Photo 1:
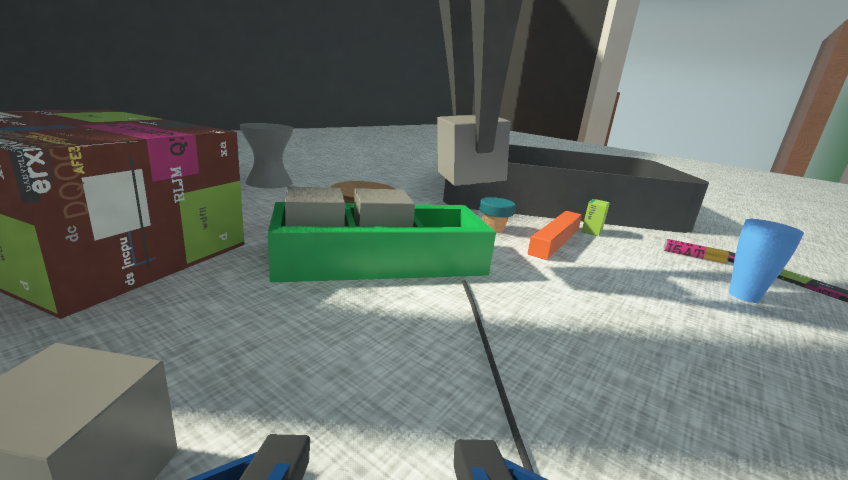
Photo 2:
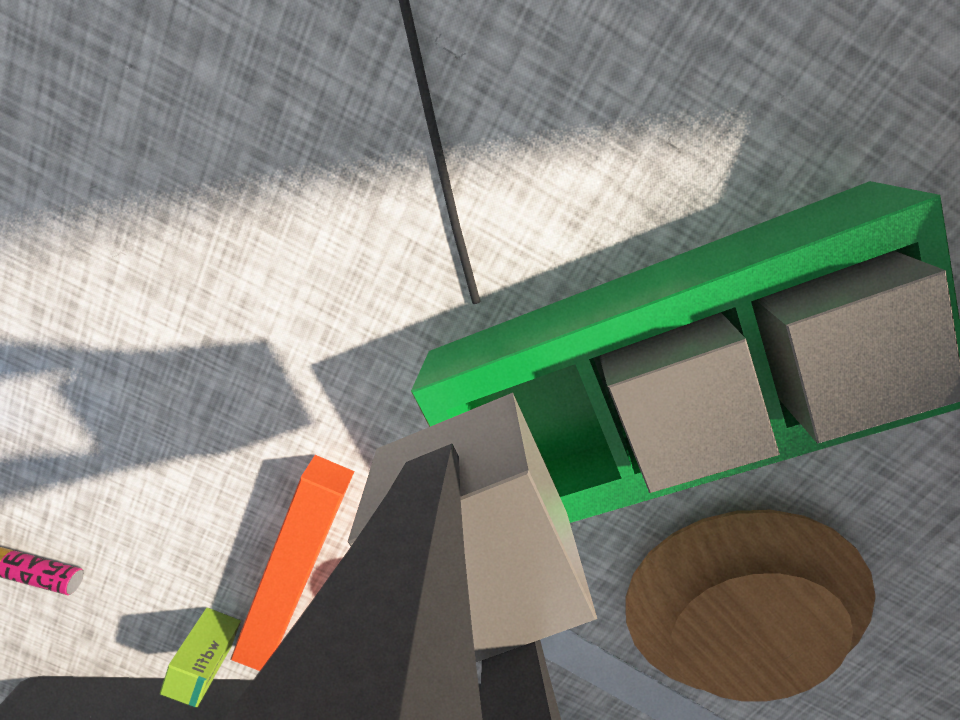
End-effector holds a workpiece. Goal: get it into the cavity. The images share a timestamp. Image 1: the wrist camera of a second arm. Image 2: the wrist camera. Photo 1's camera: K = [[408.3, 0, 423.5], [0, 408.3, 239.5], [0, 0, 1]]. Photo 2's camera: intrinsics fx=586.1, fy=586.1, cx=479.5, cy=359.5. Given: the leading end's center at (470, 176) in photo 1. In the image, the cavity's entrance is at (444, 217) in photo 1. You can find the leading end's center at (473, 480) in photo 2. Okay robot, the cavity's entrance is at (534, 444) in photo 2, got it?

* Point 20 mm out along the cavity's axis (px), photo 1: (447, 188)
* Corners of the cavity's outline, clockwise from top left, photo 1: (410, 208), (461, 209), (481, 226), (424, 226)
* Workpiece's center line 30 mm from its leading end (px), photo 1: (472, 126)
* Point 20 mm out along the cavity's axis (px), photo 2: (534, 486)
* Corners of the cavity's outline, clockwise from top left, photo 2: (445, 410), (575, 364), (621, 478), (498, 515)
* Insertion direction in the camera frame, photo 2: [0.09, -0.38, 0.92]
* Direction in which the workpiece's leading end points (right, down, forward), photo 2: [-0.02, -0.32, 0.95]
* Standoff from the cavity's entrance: 31 mm
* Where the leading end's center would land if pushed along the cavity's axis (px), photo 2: (484, 415)
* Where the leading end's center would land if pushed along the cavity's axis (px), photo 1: (464, 224)
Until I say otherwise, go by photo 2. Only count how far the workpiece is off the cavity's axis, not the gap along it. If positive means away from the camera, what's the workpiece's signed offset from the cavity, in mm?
-8 mm
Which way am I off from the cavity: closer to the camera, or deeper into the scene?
Closer to the camera.
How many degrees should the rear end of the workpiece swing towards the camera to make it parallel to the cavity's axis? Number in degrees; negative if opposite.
-4
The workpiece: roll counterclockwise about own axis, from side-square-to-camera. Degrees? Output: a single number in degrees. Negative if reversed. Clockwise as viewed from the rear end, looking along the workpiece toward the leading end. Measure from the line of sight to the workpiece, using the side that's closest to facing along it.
23
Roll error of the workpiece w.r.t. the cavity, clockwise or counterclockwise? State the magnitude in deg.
0°
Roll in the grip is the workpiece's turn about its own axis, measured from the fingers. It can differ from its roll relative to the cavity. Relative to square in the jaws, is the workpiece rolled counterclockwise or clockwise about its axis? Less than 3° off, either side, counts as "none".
none
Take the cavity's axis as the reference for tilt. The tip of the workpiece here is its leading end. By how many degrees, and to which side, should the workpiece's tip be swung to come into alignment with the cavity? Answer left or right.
6 degrees, right
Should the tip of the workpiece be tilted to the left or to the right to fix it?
The tip should be tilted to the right.
